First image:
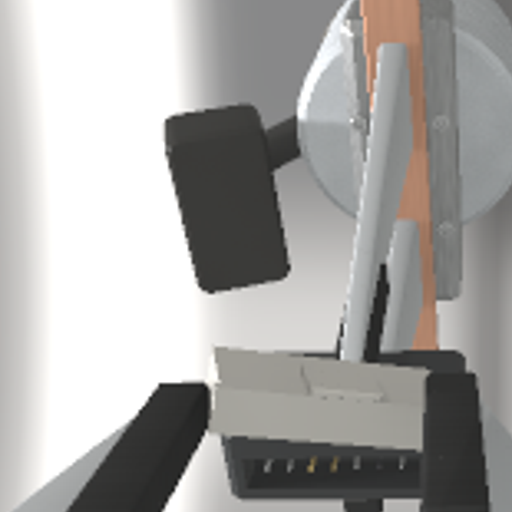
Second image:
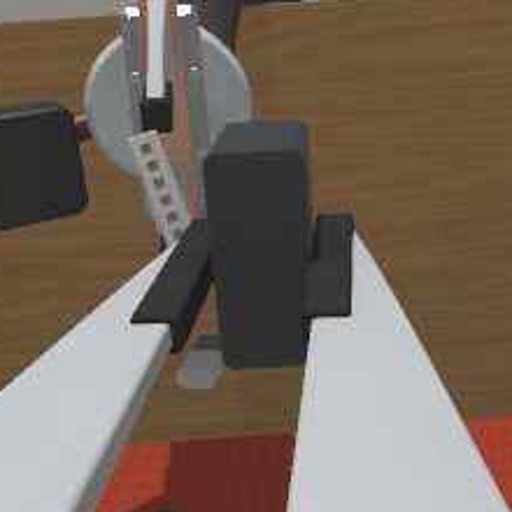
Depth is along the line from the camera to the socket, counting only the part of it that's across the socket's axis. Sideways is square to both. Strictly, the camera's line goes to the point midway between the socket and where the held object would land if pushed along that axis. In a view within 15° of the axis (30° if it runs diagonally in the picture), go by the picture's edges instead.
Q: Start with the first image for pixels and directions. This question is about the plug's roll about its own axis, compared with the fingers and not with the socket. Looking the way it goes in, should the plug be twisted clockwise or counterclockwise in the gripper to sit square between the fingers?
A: It should be twisted counterclockwise in the gripper.
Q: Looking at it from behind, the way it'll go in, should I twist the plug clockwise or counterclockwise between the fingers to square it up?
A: counterclockwise
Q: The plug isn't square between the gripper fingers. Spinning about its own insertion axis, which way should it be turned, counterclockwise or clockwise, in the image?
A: counterclockwise
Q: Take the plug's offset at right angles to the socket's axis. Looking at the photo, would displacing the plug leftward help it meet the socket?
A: No
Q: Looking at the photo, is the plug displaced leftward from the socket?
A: Yes
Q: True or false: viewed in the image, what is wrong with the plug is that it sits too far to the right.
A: False
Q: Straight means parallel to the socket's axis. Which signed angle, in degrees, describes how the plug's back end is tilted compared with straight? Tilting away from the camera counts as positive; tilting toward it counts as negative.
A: -16°
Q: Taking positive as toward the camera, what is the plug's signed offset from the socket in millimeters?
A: +24.0 mm
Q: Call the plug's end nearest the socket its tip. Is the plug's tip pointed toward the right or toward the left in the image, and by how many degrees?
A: Toward the left, 15°
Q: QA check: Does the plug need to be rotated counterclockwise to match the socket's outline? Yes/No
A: Yes
